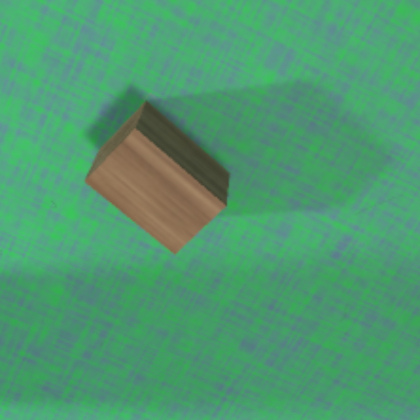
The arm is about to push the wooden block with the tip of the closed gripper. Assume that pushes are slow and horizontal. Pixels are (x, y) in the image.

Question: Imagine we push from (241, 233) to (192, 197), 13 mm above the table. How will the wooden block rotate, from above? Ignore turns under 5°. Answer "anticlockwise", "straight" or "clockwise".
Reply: straight
